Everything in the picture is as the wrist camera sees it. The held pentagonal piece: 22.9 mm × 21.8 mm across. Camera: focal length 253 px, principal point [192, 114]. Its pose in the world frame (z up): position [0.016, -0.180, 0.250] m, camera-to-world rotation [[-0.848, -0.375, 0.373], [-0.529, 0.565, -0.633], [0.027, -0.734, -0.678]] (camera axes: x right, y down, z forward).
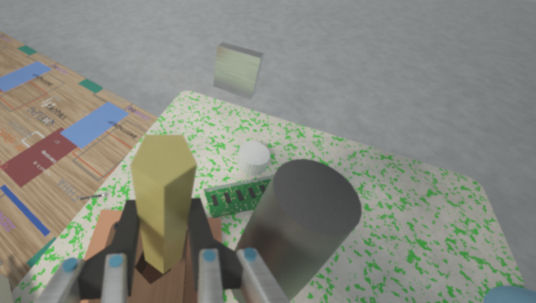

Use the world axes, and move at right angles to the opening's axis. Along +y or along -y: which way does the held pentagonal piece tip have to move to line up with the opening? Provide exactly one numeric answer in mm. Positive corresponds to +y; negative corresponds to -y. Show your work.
Move right ≈ -7.4 mm, along [-0.66, -0.75, 0.00]
Move to the far side ≈ 2.4 mm, along [0.75, -0.66, 0.00]
y: -7.4 × -0.75 + 2.4 × -0.66 = 4.0 mm
So: 4.0
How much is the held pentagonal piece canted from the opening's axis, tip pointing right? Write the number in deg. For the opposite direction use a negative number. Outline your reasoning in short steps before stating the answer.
Tip at [163, 252]
50 mm back along its center line: [163, 220]
If it were straight, that would be at [158, 217]
The difference has a component of 4.5 px right
At about 2.01 px/mm, that's 4.5 / 2.01 = 2.2 mm
Its tail end leans asin(2.2 / 50) = 3° that way, so its tip points left
So: -3
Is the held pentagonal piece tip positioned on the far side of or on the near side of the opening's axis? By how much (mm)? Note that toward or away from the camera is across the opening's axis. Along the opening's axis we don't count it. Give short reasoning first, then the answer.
Tip at [163, 252], opening at [153, 262]
Gap along the axis ≈ 19.1 mm
Pushed straight in, it lands at [165, 262]
Its miss has a component of 3.8 px to the near side
Scale that way ≈ 1.55 px/mm
Offset = 3.8 / 1.55 = 2.5 mm
So: Near side, 2.5 mm
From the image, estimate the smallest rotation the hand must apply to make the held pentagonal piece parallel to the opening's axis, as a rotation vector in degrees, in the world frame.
[0, 4, 0]
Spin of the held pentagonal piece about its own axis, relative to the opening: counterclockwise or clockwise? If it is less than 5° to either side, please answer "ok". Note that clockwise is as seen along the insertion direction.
Counterclockwise
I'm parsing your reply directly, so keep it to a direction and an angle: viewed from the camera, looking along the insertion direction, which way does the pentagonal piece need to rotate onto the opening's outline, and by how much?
clockwise 8°
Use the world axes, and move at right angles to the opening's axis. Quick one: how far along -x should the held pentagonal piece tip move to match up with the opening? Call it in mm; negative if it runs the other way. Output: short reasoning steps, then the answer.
Move right ≈ -7.4 mm, along [-0.66, -0.75, 0.00]
Move to the far side ≈ 2.4 mm, along [0.75, -0.66, 0.00]
x: -7.4 × -0.66 + 2.4 × 0.75 = 6.7 mm
So: -6.7
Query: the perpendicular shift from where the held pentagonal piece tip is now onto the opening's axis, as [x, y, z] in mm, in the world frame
[6.7, 4.0, 0.0]
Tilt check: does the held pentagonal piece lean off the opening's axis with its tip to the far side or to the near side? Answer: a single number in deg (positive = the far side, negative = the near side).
3
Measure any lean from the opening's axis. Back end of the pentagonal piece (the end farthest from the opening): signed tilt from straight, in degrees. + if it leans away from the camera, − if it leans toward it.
-3°
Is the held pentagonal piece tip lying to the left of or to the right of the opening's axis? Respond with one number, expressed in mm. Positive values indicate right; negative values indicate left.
7.4
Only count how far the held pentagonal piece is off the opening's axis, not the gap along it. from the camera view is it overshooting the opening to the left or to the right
to the right
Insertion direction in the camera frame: [-0.03, 0.73, 0.68]
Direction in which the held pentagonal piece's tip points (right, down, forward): [-0.08, 0.71, 0.70]
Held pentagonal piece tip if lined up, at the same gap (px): [151, 252]
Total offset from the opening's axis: 7.8 mm
